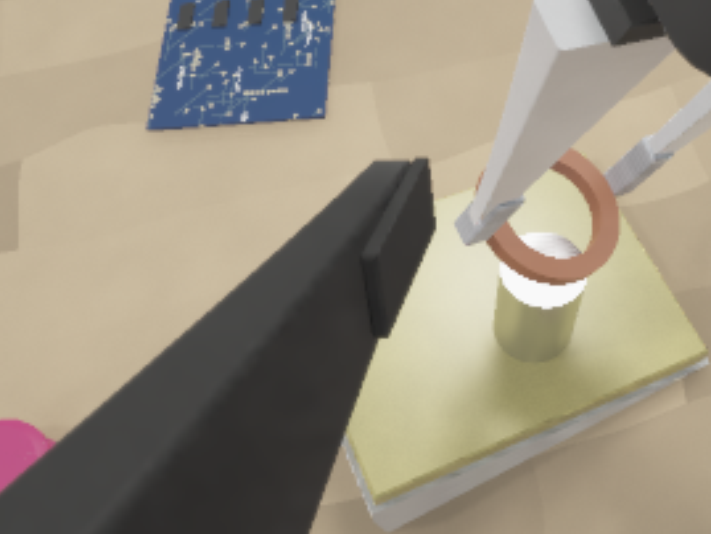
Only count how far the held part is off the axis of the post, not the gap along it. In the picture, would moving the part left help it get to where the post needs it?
No
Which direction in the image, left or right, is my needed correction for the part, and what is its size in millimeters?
Right, 2.5 mm
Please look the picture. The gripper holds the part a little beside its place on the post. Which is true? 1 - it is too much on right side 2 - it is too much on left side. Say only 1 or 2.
2
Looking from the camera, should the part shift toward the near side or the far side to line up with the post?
Near side
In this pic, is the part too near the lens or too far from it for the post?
Too far
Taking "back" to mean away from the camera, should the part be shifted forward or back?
forward
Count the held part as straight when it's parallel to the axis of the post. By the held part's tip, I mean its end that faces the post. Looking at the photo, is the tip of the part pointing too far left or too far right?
It's pointing too far left.
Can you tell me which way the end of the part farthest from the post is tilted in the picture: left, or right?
Right
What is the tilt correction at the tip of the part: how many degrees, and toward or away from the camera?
4° toward the camera
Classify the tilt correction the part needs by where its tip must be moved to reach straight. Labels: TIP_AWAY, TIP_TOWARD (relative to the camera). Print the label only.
TIP_TOWARD
